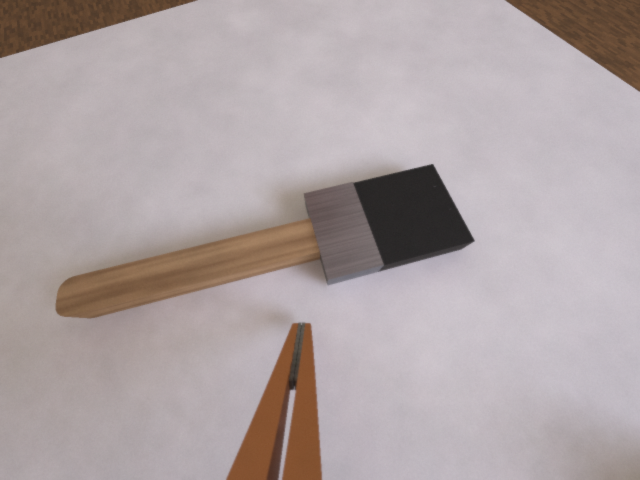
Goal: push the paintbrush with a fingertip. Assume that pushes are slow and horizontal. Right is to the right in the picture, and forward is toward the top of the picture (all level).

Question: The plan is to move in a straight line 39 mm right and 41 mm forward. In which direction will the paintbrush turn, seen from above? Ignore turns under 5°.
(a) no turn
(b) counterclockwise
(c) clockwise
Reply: b
